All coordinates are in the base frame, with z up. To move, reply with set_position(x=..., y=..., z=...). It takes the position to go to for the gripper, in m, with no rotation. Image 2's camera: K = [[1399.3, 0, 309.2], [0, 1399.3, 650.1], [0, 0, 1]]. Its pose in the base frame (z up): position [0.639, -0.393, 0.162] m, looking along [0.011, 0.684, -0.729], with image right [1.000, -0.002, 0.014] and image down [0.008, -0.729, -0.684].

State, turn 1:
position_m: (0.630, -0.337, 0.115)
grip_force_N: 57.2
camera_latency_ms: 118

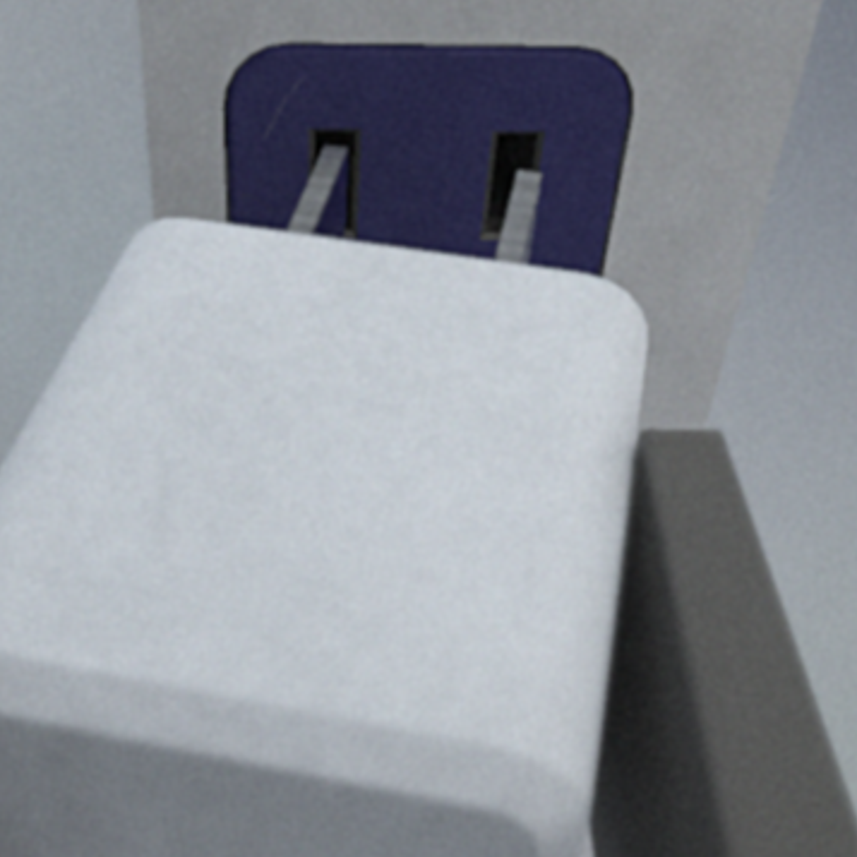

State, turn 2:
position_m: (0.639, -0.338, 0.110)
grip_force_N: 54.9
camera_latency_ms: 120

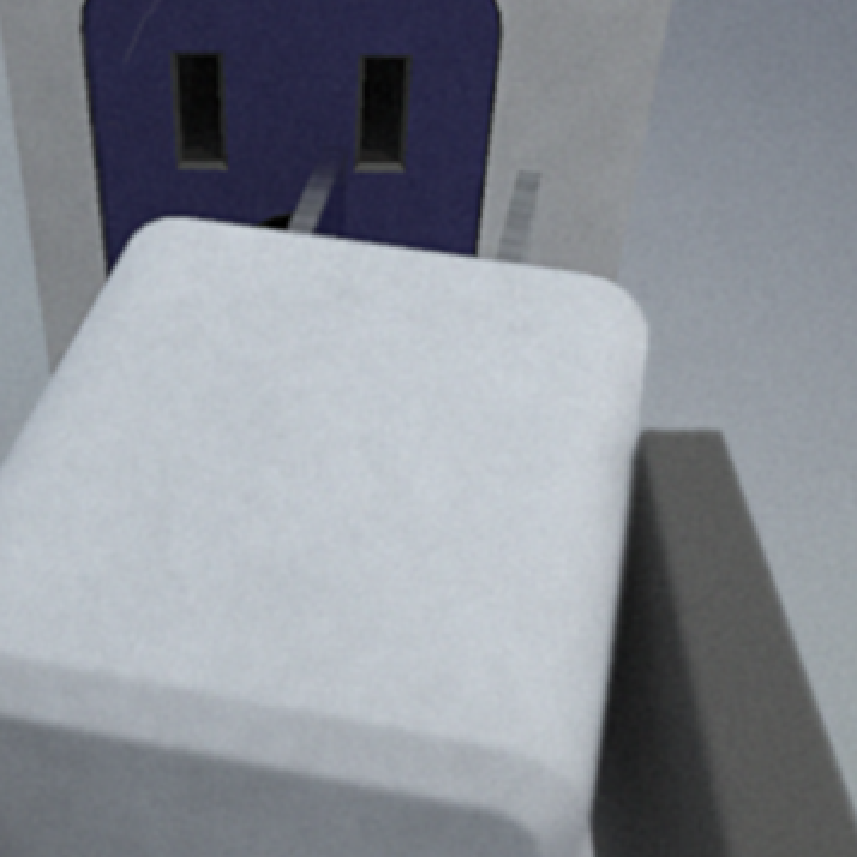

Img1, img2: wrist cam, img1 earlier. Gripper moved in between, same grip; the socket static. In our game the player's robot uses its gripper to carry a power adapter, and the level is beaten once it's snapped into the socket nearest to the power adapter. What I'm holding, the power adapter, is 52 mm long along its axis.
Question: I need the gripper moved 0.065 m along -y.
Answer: set_position(x=0.639, y=-0.403, z=0.110)
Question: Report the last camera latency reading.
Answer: 120 ms
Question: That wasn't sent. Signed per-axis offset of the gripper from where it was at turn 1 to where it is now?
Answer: (0.009, -0.001, -0.005)
